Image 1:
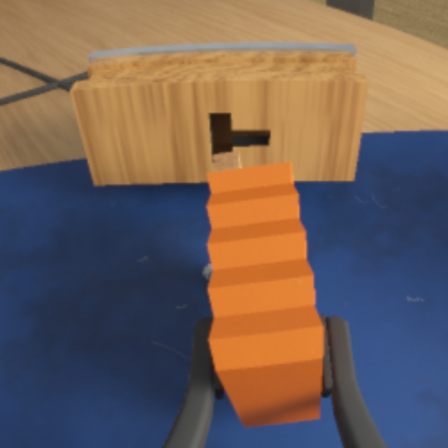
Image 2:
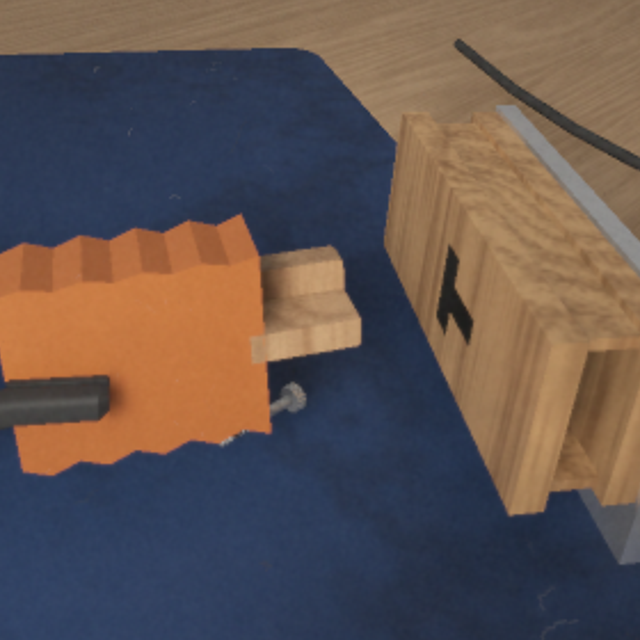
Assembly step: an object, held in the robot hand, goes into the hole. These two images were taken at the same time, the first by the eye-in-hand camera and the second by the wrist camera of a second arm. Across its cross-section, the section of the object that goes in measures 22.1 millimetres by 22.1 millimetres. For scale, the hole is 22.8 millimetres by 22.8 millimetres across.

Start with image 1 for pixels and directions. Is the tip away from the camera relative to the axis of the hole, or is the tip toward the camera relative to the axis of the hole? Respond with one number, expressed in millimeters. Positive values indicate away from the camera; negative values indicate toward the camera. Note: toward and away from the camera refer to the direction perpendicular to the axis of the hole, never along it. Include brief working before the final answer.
Image 1: tip at [252, 174], hole at [240, 138]
Image 2: tip at [348, 307], hole at [456, 306]
Let g be the gap along the axis, d the offset away from image 1's camera, and s the offset to the right in image 1
s ≈ 4.4 mm
In image 1 it looks 11.6 mm out along the axis: 0.53 g + 0.85 d - 0.02 s = 11.6
In image 2 it looks 25.0 mm out along the axis: 0.94 g + 0.21 d - 0.27 s = 25.0
Solving: g = 28.8 mm, d = -4.2 mm
Final answer: -4.2

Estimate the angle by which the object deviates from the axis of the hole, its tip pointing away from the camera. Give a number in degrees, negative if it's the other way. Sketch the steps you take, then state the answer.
Tip at [252, 174]
50 mm back along its center line: [267, 306]
If it were straight, that would be at [254, 296]
The difference has a component of 11.6 px away from the camera
At about 2.4 px/mm, that's 11.6 / 2.4 = 4.8 mm
Its tail end leans asin(4.8 / 50) = 6° that way, so its tip points toward the camera
Final answer: -6

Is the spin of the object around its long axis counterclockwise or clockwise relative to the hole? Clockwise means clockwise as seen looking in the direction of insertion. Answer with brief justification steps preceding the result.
Across its tip, its midline runs from [221, 178] to [284, 169]
Matched to the hole, that would run from [220, 175] to [284, 172]
So it's rolled about 6° counterclockwise
Final answer: Counterclockwise

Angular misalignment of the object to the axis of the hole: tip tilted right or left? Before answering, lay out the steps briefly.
Tip at [252, 174]
50 mm back along its center line: [267, 306]
If it were straight, that would be at [254, 296]
The difference has a component of 12.9 px right
At about 3.98 px/mm, that's 12.9 / 3.98 = 3.2 mm
Its tail end leans asin(3.2 / 50) = 4° that way, so its tip points left
Final answer: Left
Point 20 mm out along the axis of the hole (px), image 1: [239, 168]
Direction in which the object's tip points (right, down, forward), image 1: [-0.07, -0.76, 0.65]
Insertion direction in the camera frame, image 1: [-0.01, -0.70, 0.72]
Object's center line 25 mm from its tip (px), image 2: [241, 325]
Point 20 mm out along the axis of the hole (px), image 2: [377, 309]
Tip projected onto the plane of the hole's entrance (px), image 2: [464, 302]
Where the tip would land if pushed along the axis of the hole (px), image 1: [252, 128]
